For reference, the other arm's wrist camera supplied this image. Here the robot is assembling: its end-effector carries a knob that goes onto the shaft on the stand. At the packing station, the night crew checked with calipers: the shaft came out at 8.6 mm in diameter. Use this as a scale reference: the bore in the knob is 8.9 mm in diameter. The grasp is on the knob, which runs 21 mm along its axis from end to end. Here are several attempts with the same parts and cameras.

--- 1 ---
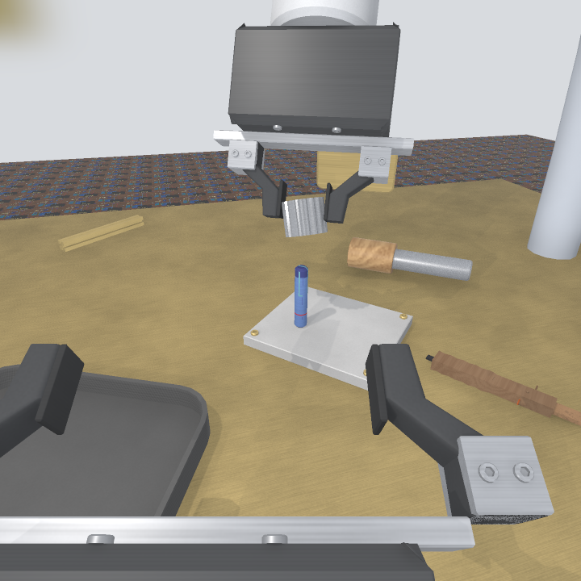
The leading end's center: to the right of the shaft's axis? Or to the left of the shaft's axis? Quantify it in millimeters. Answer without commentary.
Right, 3 mm
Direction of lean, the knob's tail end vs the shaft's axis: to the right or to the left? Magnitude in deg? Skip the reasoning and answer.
Left, 8.2°
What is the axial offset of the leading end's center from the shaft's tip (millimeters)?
21 mm

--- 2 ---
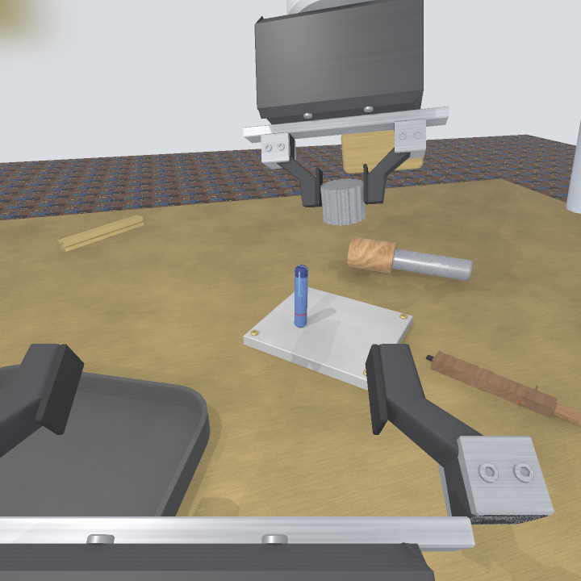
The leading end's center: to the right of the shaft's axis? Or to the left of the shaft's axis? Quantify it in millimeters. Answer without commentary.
Right, 25 mm
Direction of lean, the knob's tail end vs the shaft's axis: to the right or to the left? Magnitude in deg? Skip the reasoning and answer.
Left, 7.2°
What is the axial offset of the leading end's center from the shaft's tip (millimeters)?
29 mm

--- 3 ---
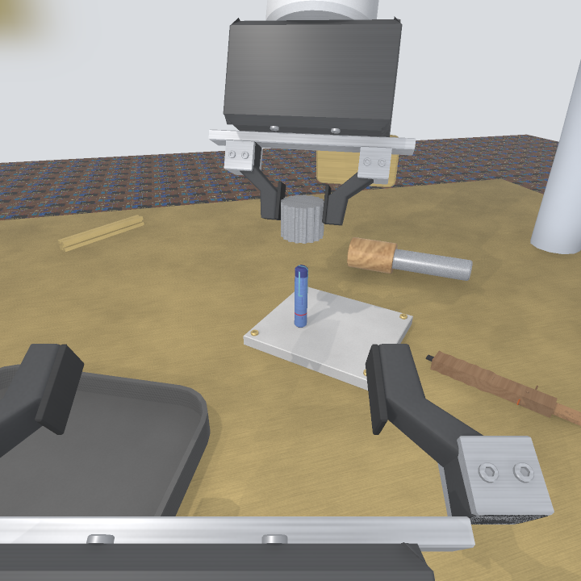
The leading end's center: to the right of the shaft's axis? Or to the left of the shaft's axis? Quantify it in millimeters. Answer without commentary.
0 mm
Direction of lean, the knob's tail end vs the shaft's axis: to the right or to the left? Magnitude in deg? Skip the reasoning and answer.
0.0°
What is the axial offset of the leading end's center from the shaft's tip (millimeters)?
22 mm

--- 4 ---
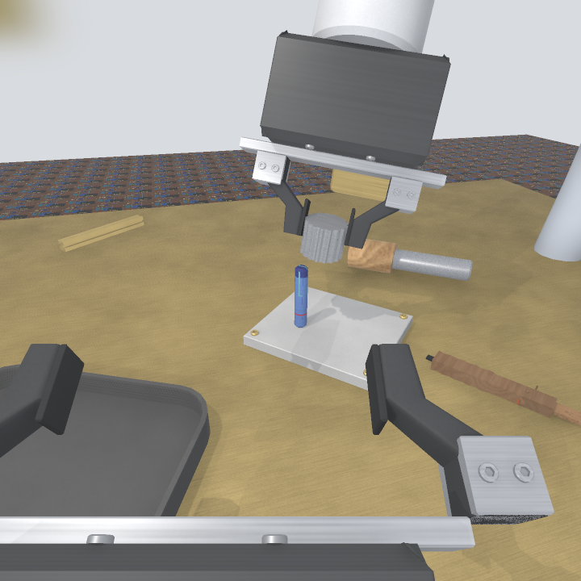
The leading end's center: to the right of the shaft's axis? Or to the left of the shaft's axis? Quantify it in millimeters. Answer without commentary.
Right, 12 mm
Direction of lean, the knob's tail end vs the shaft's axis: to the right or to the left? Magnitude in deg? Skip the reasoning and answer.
Right, 7.2°
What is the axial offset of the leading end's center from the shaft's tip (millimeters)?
11 mm

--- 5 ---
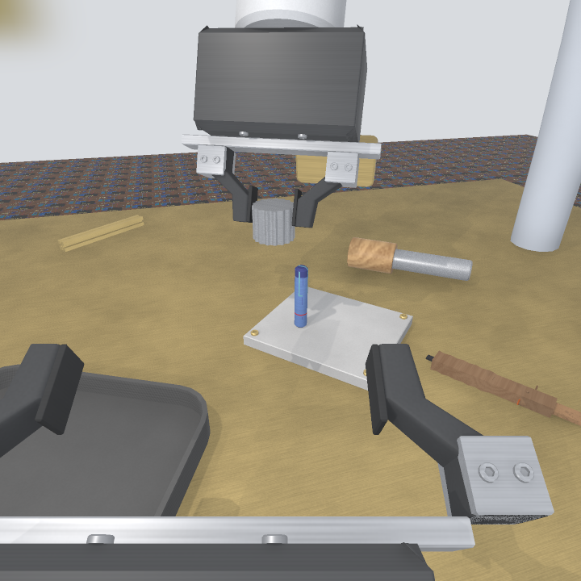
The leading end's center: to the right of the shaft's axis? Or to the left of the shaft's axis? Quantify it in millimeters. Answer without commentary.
Left, 17 mm
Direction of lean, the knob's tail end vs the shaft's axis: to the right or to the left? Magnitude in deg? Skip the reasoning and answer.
Right, 0.1°
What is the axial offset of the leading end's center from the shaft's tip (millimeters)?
18 mm

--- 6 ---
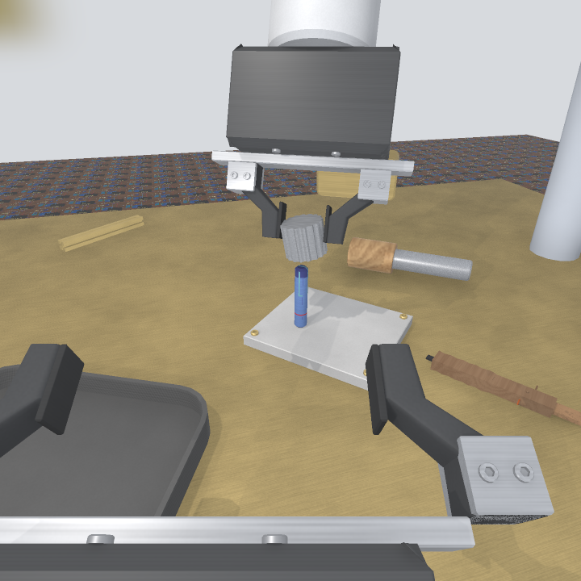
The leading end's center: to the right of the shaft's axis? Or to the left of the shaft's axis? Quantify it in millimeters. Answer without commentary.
Right, 3 mm
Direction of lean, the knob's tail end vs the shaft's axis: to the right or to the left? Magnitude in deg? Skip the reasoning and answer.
Left, 10.1°
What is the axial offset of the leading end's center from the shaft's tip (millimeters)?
10 mm

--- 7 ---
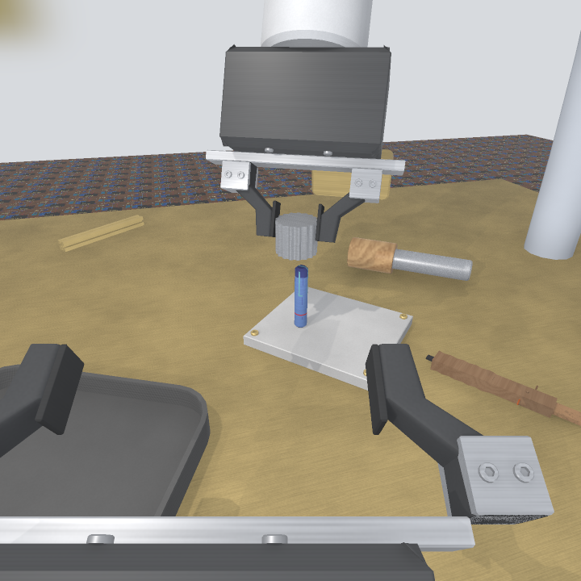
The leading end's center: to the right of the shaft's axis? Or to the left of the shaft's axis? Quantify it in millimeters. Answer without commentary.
Left, 3 mm
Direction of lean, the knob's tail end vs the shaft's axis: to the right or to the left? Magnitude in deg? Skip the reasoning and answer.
0.0°
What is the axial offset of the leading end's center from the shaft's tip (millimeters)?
9 mm

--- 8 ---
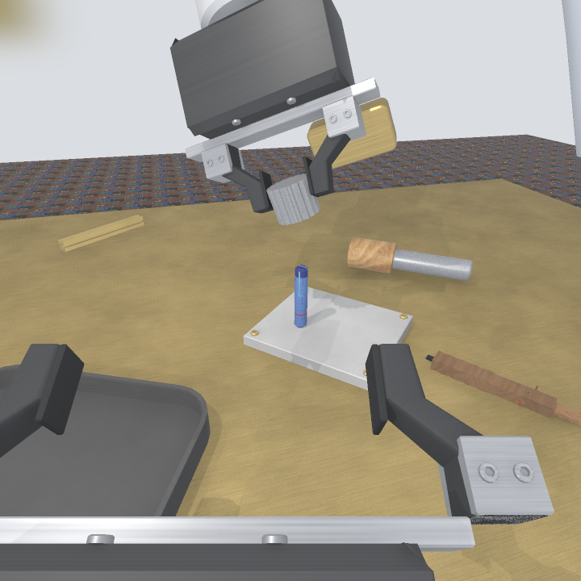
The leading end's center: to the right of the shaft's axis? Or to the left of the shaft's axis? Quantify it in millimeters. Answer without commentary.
Left, 2 mm
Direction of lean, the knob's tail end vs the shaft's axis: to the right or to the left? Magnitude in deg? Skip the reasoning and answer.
Left, 20.1°
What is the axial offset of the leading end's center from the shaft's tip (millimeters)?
34 mm
